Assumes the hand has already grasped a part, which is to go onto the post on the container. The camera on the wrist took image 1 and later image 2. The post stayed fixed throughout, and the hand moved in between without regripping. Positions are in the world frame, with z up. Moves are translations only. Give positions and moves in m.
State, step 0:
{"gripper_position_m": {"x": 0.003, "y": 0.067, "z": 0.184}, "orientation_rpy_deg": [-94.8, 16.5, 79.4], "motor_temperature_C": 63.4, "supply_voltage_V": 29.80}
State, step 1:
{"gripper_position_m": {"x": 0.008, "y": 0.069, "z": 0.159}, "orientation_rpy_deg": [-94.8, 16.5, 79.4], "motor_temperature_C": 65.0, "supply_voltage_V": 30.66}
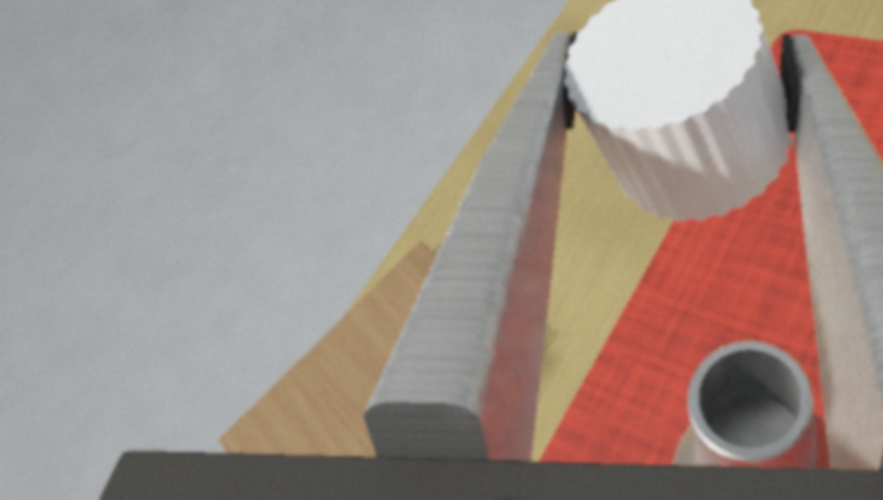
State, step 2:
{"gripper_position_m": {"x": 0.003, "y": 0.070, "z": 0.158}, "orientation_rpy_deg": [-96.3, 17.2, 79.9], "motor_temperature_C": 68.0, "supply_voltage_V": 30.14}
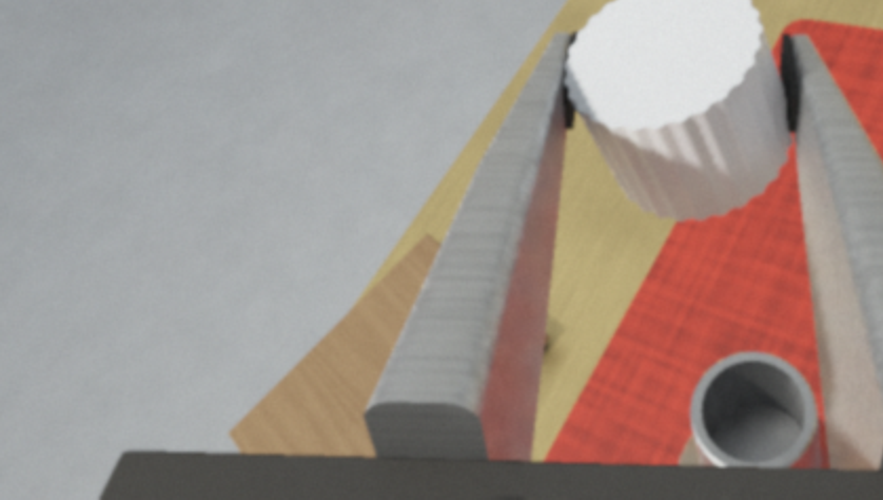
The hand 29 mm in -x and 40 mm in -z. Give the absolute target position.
{"x": -0.026, "y": 0.070, "z": 0.118}
